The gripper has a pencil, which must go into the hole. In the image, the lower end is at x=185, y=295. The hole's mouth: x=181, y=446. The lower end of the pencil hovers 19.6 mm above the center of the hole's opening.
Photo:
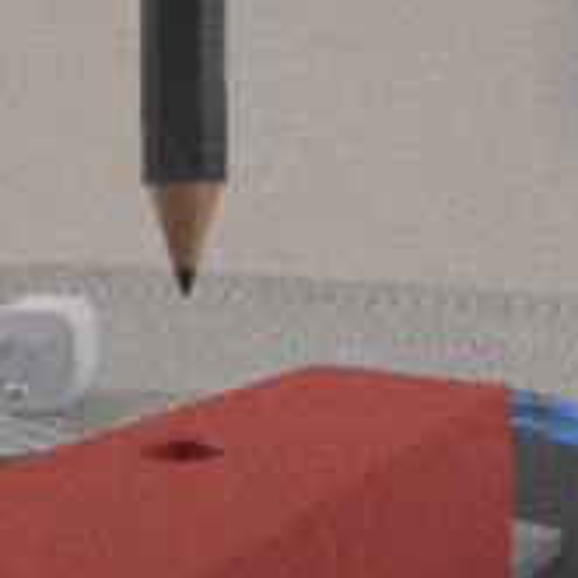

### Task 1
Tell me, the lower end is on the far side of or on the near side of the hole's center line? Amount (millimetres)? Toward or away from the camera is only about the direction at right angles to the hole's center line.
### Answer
10.9 mm to the near side

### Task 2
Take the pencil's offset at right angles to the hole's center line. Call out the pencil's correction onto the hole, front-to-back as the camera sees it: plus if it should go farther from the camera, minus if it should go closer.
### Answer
+10.9 mm

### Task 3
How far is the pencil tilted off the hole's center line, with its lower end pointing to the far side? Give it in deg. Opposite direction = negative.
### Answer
0
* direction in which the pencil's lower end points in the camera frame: [0.01, 1.00, 0.01]
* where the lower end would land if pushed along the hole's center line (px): x=187, y=474
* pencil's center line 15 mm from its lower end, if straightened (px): x=184, y=157
